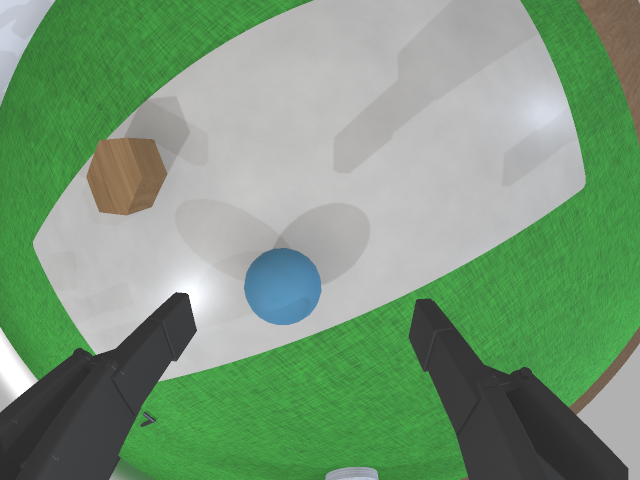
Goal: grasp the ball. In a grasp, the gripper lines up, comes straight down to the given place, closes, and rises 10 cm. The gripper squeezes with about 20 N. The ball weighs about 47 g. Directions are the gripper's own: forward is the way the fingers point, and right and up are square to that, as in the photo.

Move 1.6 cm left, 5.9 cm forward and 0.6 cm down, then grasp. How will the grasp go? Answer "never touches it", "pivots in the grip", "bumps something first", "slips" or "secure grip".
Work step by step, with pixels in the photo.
Open fingertips: (209, 274) and (360, 279)
Their height above the table: 3.0 cm
Way in: clear.
The fingers overlap it by 2.4 cm from their tips.
Width at the pads: 5.1 cm
Once gripped, the pads press on it about 10° from head-on.
Weight: about 47 g
Center of mass: (282, 286), 0.8 cm horizontally from the middle of where it's gripped
The pads can hold that.
Answer: secure grip
